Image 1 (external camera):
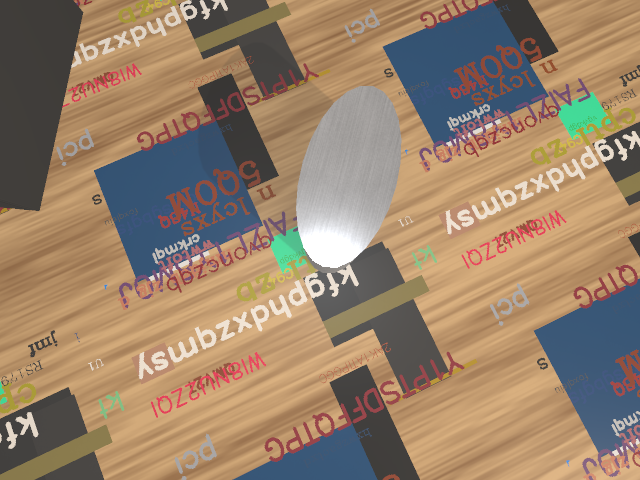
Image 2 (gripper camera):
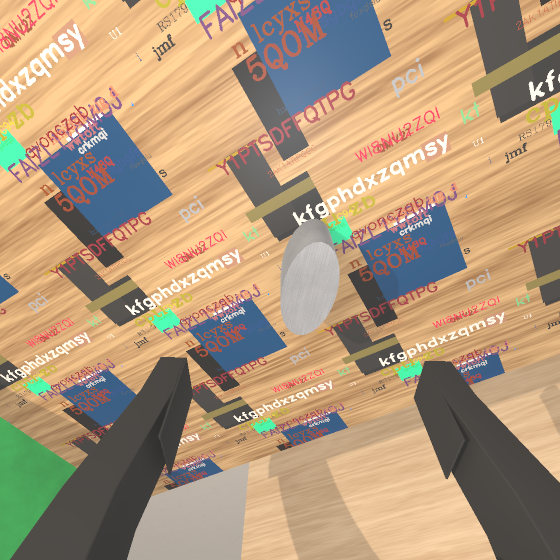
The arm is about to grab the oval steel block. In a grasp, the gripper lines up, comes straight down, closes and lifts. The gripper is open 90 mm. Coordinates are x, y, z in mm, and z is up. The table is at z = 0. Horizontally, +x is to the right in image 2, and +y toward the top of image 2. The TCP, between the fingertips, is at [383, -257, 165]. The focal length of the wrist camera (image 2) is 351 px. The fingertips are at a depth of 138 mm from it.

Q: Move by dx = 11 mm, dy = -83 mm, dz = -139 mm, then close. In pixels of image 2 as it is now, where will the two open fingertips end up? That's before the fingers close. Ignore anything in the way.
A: [252, 324] and [357, 326]

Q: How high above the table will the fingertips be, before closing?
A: 25 mm

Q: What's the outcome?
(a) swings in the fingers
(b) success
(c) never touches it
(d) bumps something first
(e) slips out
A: e
